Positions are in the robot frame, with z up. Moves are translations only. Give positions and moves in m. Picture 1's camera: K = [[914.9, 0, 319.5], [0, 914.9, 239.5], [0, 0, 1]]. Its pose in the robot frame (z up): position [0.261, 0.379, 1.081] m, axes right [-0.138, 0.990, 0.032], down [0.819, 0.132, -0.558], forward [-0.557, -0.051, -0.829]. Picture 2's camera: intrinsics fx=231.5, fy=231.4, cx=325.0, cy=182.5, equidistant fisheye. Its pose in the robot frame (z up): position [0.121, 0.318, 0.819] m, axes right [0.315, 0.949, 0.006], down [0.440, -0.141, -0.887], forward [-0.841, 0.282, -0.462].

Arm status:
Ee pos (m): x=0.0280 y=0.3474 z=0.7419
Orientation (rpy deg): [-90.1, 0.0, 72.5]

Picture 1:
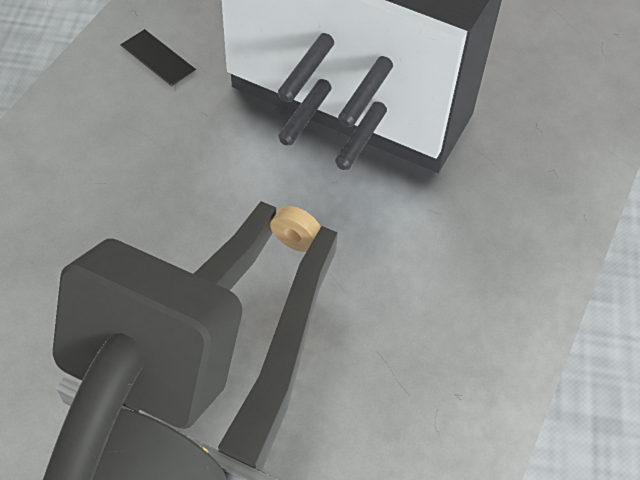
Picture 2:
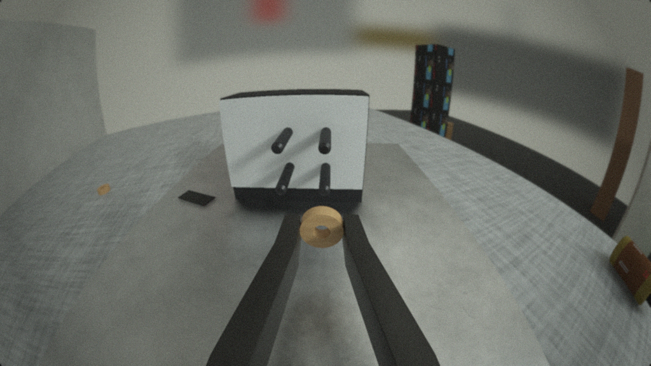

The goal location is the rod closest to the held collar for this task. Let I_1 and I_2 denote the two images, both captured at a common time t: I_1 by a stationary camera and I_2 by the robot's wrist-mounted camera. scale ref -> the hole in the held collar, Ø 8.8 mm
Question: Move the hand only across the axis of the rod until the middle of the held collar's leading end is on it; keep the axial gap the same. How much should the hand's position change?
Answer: x=0.0000 y=0.0001 z=-0.0039
